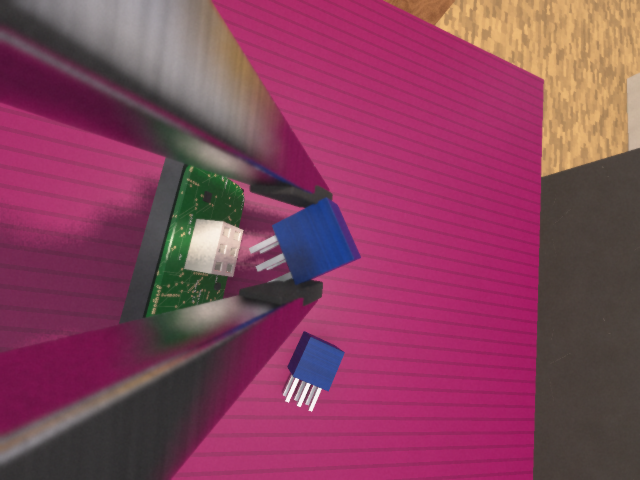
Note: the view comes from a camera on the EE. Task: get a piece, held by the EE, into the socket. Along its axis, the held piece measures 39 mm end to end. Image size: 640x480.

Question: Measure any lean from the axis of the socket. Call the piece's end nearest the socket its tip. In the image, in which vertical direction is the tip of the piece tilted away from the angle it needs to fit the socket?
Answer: Down
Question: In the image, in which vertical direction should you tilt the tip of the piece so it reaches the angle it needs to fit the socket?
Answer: Up
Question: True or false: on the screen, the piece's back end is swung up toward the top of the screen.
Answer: True
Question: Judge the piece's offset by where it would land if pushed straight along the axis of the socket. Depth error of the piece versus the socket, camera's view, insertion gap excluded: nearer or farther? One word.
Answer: nearer
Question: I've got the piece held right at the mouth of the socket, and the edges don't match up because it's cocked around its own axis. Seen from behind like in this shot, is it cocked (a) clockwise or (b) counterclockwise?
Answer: b
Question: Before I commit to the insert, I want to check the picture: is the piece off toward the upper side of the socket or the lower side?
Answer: It's off toward the lower side in the picture.
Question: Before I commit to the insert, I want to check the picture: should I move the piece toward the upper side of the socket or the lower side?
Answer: Move it toward the upper side in the picture.
